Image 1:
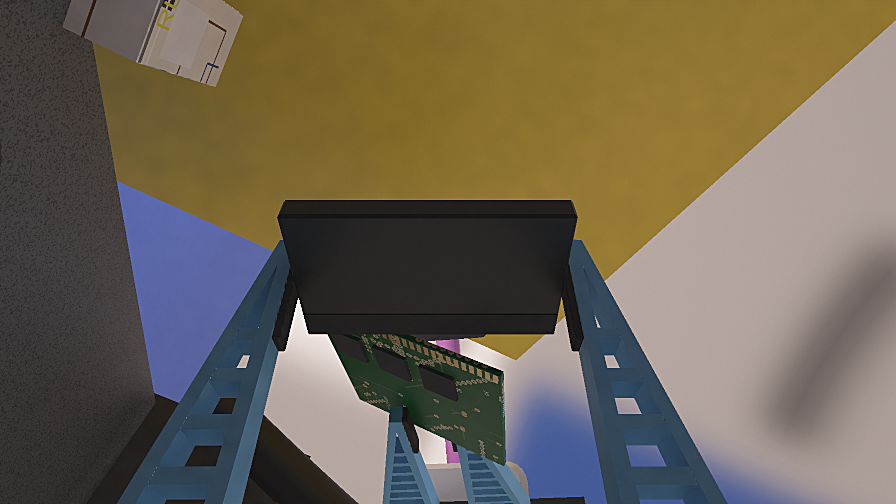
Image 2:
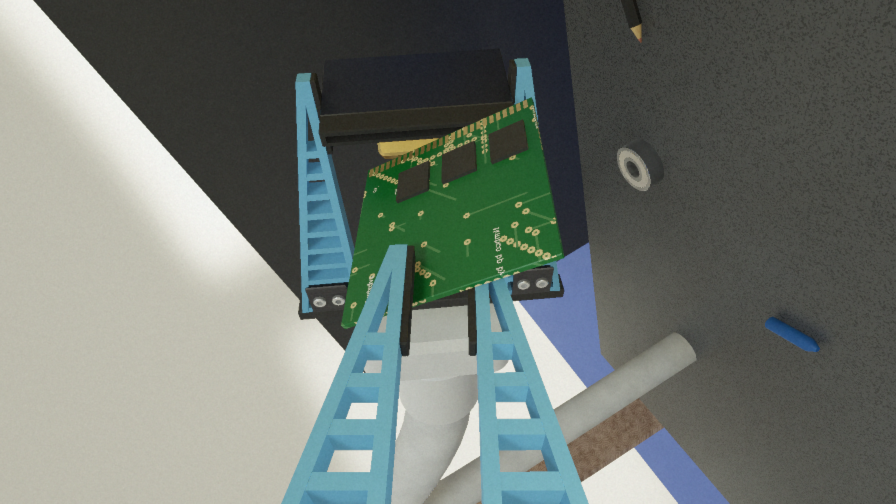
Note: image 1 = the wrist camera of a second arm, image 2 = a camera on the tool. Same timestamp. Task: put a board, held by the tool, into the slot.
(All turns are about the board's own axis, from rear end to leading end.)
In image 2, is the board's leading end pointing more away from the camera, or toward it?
Away
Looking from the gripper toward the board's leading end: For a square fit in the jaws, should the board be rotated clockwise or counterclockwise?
Clockwise
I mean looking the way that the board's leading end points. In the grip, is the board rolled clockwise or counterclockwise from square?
Counterclockwise
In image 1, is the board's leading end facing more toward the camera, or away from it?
Toward
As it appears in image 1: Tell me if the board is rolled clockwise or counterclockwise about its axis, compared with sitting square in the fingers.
Clockwise
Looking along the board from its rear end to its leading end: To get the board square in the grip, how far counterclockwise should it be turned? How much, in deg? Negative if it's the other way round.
-27
